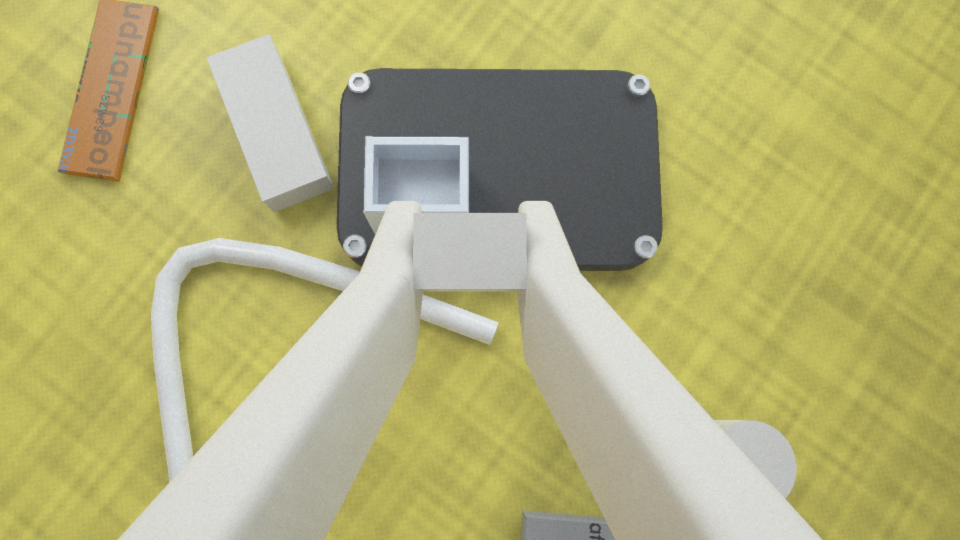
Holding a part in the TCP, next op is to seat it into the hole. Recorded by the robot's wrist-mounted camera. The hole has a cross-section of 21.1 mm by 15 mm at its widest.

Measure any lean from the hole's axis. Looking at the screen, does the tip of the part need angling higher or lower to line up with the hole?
Lower

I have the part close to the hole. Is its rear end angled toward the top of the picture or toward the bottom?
Bottom

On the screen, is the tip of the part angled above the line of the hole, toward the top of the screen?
Yes

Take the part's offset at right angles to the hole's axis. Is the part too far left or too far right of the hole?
right

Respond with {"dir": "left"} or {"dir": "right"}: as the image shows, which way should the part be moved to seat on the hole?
{"dir": "left"}

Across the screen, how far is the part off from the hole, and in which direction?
12.8 mm to the right

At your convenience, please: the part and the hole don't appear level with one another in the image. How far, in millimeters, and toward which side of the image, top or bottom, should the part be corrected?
Toward the top, 23.4 mm
